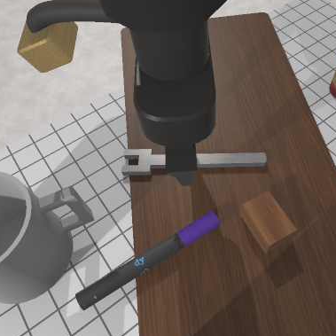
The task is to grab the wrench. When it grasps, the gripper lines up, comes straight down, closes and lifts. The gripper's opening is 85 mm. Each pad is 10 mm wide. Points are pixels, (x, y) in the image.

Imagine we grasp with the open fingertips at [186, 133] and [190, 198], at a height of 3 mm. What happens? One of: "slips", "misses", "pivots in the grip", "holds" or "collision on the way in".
holds
